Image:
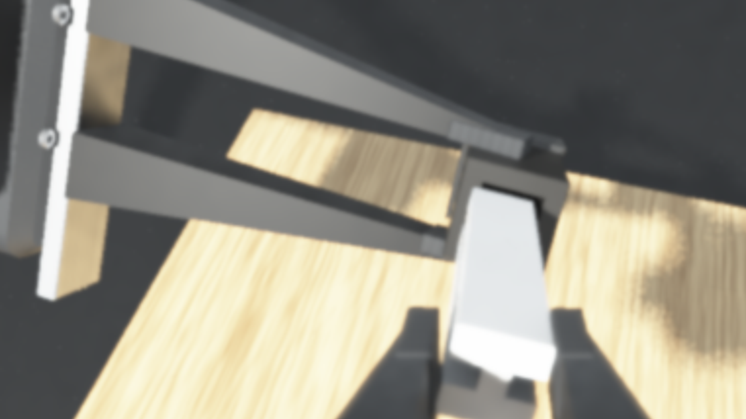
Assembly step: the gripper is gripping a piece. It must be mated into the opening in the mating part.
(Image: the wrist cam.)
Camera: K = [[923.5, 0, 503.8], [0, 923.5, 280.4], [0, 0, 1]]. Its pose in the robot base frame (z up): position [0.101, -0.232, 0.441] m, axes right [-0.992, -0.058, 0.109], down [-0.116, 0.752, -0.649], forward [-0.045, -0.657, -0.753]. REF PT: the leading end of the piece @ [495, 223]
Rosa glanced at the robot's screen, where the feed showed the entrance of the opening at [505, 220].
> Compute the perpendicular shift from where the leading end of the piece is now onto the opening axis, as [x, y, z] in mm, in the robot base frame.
[-2.6, -0.2, 0.3]
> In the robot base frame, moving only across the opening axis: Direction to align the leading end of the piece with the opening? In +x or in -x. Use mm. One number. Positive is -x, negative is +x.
+2.6
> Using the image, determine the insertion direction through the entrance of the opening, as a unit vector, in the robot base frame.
[0.00, -0.86, -0.52]
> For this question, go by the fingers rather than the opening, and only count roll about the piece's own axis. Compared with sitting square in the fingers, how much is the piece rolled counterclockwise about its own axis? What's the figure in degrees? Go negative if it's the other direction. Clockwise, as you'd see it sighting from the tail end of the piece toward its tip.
-14
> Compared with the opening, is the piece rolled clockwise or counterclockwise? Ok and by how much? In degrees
0°
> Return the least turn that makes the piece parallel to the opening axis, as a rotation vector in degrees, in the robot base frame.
[0, 0, 0]
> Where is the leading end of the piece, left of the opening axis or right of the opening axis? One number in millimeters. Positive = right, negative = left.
-2.6
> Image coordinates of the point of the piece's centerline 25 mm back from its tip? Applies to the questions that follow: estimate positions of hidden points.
[495, 251]
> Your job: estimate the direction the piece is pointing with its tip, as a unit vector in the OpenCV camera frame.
[-0.01, -0.31, 0.95]
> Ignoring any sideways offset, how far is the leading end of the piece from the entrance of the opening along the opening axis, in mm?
Can't tell exactly from nearly end-on: roughly 0 to 11 mm. A look from the side would settle it.
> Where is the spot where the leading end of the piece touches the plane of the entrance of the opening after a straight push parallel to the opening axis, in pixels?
[495, 220]
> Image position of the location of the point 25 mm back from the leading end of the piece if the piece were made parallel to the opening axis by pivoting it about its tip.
[495, 251]
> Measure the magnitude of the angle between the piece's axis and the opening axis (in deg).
0
